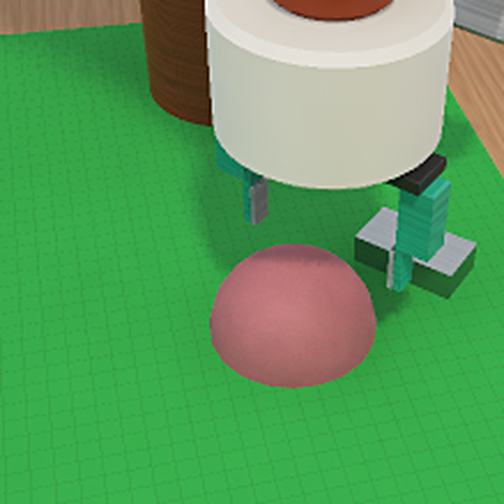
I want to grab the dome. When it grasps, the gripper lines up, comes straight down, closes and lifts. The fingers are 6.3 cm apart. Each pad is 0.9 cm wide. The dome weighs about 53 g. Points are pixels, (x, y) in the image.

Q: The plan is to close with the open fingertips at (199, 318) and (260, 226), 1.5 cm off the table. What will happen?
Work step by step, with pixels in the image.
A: Way in: clear.
The fingers overlap it by 0.7 cm from their tips.
They only catch its edge, so the first finger pushes it aside.
Answer: A finger catches its edge, and pushes it aside.
